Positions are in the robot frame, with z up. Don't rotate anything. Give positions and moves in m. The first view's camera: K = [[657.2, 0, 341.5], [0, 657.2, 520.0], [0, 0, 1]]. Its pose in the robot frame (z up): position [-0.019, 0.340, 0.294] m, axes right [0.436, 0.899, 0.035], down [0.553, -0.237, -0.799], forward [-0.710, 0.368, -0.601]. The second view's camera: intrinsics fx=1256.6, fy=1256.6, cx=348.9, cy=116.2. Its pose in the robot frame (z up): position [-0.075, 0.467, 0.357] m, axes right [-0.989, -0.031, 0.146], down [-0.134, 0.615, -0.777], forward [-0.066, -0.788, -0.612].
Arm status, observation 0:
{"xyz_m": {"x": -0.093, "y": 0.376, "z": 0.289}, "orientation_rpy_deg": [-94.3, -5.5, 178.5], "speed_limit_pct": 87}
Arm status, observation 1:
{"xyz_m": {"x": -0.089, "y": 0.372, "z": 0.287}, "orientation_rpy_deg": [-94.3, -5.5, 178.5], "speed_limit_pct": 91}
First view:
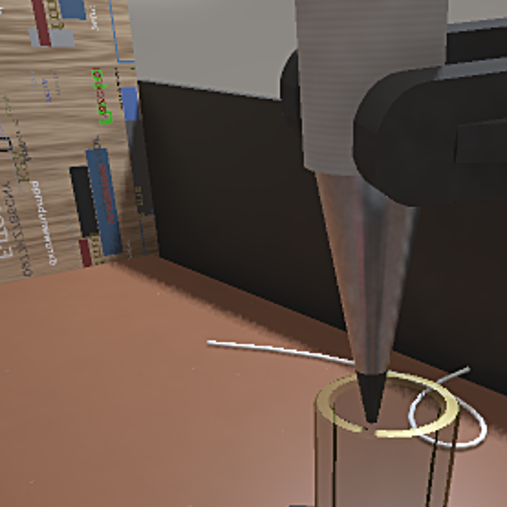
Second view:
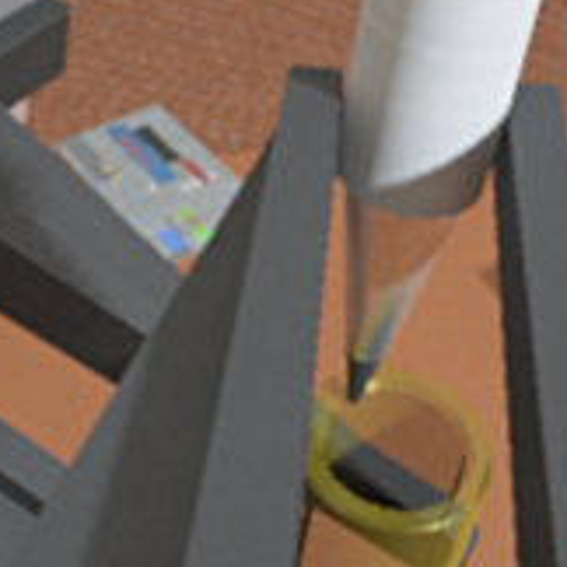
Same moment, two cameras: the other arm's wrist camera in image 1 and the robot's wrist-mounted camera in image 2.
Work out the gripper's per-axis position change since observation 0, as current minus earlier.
{"x": 0.004, "y": -0.004, "z": -0.002}
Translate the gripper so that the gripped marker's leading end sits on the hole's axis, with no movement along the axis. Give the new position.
{"x": -0.093, "y": 0.377, "z": 0.287}
